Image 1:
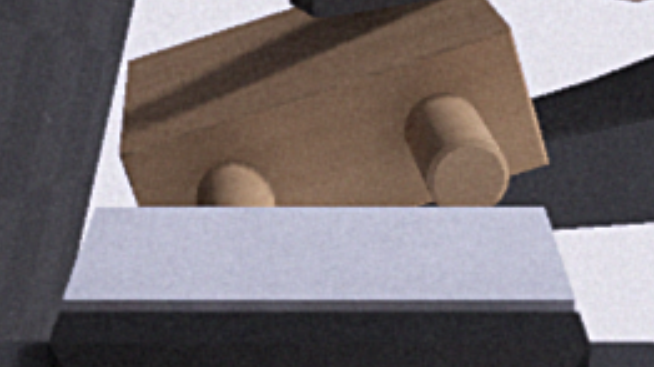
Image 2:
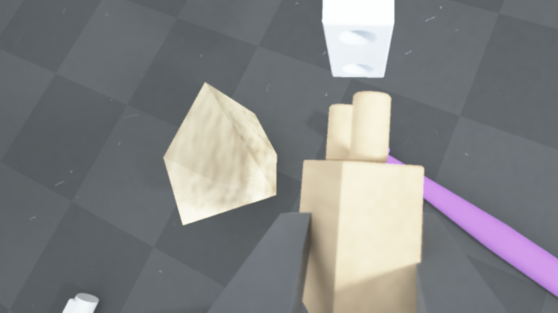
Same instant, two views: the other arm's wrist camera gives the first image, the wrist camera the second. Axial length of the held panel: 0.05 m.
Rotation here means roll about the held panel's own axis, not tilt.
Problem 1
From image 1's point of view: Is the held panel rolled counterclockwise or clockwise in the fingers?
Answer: Counterclockwise

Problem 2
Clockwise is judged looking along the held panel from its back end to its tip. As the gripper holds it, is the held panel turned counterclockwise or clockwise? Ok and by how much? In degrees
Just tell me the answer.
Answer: Clockwise, 17°

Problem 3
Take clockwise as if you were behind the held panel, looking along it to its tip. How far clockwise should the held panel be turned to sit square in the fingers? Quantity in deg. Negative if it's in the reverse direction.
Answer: -17
